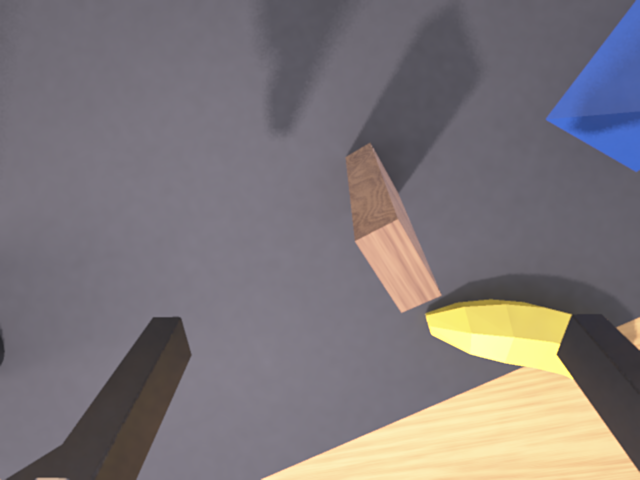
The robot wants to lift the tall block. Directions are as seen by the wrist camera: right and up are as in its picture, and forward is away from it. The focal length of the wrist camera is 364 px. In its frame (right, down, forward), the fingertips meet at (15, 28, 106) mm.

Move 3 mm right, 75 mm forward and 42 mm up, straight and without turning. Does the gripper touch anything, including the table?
Yes.
